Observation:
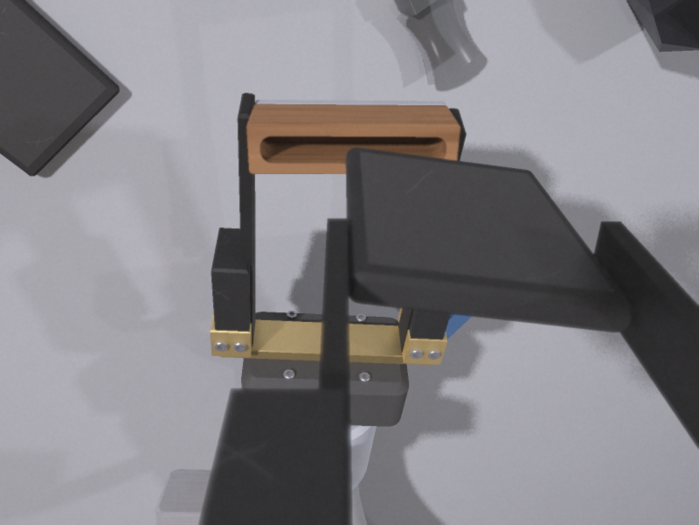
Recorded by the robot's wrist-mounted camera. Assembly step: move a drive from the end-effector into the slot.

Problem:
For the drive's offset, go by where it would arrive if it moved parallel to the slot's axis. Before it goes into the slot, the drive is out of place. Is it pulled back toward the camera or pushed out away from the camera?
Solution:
Pushed out
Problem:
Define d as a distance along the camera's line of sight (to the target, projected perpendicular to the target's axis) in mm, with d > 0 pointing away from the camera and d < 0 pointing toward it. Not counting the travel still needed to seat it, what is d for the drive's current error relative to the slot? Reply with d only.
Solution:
9.4
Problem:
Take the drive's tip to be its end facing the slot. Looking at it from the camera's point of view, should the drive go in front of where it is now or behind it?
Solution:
front
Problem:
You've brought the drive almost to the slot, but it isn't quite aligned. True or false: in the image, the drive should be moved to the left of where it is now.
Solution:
True
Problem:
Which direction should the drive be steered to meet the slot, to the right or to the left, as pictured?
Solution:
It should be steered to the left.
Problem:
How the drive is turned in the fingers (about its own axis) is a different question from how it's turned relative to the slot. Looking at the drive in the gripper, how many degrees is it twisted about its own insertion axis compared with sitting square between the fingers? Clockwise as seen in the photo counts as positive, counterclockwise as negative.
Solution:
7°
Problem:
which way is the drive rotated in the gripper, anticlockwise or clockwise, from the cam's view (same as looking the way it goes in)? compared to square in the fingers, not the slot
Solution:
clockwise
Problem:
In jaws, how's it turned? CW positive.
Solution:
+7°
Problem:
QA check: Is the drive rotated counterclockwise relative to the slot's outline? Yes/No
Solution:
No
